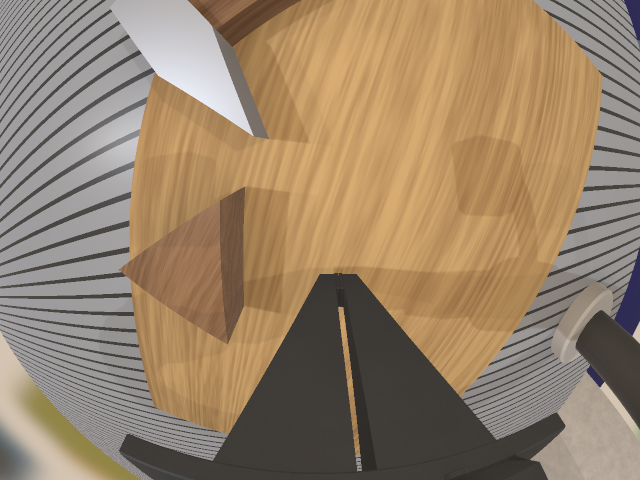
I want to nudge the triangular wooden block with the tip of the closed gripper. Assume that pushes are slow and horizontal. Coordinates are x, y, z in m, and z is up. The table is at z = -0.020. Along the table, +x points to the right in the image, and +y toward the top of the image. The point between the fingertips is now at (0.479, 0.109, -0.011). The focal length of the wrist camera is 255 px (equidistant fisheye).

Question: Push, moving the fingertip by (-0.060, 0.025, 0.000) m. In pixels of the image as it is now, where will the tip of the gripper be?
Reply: (212, 233)

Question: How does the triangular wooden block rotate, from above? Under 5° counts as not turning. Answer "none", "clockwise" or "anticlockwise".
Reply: anticlockwise

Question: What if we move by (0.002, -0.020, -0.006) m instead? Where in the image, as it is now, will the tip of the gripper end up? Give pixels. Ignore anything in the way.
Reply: (340, 308)

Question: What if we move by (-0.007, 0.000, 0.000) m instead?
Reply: (324, 282)

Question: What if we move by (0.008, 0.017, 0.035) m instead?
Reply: (368, 288)

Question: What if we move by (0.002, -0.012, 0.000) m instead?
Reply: (340, 301)

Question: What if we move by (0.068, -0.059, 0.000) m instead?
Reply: (435, 354)

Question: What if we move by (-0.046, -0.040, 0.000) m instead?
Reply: (255, 339)
